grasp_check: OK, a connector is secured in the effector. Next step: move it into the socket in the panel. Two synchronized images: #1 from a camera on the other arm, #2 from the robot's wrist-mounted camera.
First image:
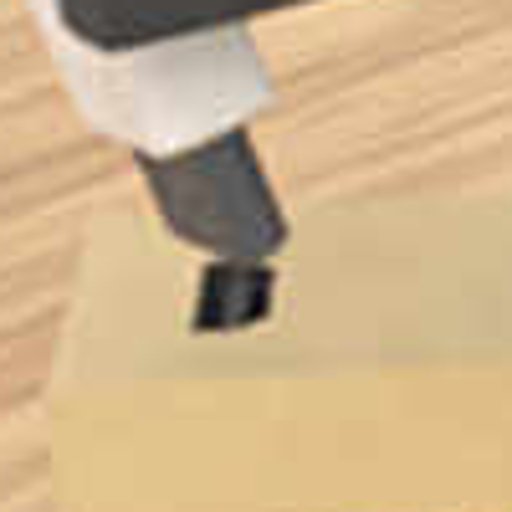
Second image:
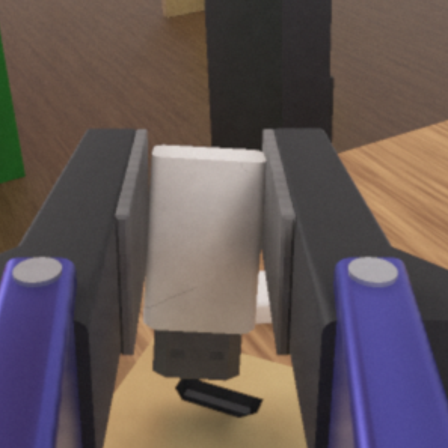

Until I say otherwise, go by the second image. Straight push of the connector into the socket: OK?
No. Swing the connector's upper end 6.7° to the left and 15.7° toward the viewer, pivoting on its lower end. Twist it 24.2° clockwise, as seen from its upper end. Shift the connector 3 mm to the right and 1 mm toward the viewer. Then guide it straight in.
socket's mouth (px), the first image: [235, 294]
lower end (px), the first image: [235, 239]
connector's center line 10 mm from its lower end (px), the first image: [175, 100]
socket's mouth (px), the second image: [216, 397]
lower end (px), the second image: [195, 372]
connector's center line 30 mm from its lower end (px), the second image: [206, 192]
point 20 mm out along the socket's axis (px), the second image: [210, 300]
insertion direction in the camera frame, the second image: [0.05, 0.90, 0.43]
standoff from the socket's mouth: 5 mm
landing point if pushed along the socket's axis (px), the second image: [197, 395]
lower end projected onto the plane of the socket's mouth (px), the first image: [242, 309]
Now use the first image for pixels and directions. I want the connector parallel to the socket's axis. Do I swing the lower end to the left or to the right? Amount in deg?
left, 17.0°
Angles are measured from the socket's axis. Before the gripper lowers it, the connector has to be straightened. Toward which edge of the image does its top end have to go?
Right
